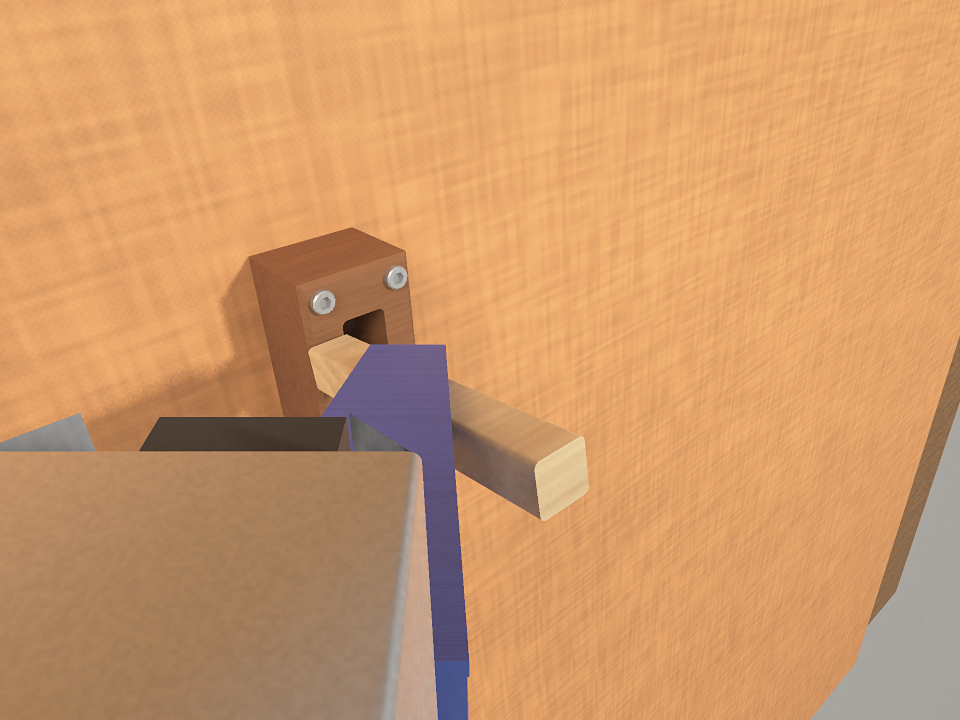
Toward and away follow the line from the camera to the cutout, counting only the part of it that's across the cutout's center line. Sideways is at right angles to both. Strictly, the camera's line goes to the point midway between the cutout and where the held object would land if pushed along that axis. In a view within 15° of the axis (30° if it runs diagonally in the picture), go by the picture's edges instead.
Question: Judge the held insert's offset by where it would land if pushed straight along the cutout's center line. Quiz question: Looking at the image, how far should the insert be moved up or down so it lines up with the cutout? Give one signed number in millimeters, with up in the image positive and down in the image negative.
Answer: +11 mm
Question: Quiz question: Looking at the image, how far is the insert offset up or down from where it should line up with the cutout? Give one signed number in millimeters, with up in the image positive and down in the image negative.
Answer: -11 mm
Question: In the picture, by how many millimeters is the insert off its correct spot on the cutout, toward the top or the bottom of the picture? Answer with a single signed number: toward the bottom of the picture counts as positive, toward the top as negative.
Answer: +11 mm
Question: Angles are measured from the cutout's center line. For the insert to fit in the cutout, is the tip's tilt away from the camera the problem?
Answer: Yes
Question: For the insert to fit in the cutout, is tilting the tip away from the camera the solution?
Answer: No
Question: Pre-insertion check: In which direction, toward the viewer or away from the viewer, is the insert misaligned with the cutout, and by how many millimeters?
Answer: Toward the viewer, 6 mm
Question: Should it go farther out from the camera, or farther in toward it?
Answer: Farther out from the camera, 6 mm.
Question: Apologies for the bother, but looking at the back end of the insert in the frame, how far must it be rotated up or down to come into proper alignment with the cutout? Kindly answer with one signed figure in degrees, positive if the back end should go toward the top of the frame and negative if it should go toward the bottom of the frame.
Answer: -5°
